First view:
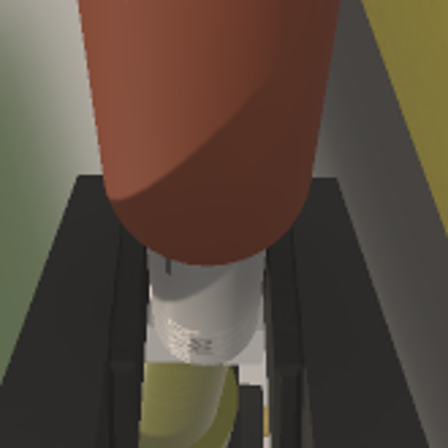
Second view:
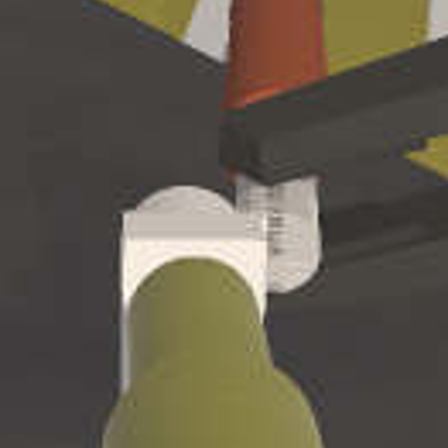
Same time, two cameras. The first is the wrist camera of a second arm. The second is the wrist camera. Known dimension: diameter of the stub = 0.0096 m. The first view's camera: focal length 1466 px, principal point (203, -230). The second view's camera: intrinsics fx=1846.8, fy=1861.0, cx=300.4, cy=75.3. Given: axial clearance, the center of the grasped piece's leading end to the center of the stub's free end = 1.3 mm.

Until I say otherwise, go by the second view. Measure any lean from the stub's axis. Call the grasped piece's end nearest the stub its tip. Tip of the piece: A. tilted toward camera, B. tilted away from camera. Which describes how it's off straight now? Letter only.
B
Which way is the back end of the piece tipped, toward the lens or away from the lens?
Toward the lens
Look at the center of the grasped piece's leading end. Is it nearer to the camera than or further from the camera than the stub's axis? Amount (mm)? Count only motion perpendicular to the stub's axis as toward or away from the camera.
Nearer, 0.3 mm
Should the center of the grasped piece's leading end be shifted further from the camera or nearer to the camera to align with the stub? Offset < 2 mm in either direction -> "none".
none
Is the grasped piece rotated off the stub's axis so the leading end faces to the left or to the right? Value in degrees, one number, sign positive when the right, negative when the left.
-5
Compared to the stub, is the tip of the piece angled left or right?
Left.
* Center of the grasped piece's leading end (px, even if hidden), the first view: (200, 202)
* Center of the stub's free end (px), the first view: (205, 310)
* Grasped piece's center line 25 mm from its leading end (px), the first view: (182, 305)
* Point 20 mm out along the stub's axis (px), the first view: (205, 369)
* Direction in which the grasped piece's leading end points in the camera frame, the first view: [0.08, -0.66, -0.75]
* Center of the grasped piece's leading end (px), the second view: (184, 247)
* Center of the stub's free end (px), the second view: (277, 251)
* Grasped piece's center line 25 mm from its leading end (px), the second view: (194, 328)
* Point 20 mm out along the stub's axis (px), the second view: (277, 328)
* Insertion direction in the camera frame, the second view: [-0.01, -0.29, 0.96]
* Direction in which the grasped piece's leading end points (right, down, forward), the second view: [-0.10, -0.22, 0.97]
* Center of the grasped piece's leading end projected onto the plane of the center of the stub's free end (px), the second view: (184, 243)
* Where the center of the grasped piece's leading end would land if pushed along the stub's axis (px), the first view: (200, 198)
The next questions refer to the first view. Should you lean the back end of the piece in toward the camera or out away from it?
away
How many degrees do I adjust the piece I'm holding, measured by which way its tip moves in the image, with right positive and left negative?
-5°
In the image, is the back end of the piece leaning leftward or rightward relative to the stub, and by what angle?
Leftward, 5°
